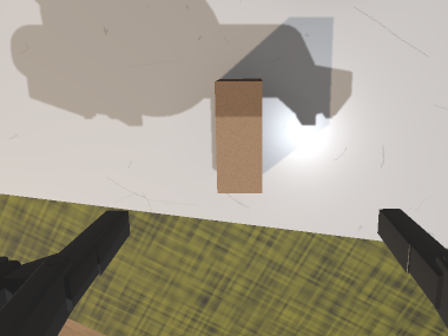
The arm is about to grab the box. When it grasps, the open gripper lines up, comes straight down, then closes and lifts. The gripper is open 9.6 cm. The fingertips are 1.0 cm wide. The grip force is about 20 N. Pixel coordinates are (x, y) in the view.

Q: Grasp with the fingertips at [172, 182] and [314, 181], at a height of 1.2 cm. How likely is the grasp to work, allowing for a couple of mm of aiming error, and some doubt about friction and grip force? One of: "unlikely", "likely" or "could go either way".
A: likely
